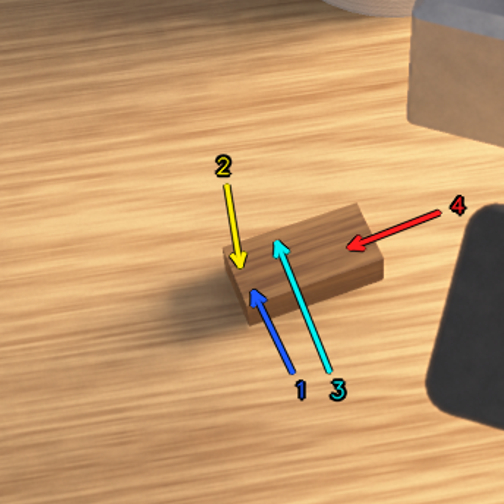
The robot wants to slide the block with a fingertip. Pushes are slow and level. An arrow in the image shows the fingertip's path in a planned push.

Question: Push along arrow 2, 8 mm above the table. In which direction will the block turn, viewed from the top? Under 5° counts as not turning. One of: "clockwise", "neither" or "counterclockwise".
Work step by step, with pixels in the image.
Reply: The push goes from (226, 185) to (240, 266).
In the image, it goes mostly down.
The center of mass is at (303, 263).
The push's line passes left of the center of mass.
Pushing down, left of the center of mass, turns it counterclockwise.
Answer: counterclockwise
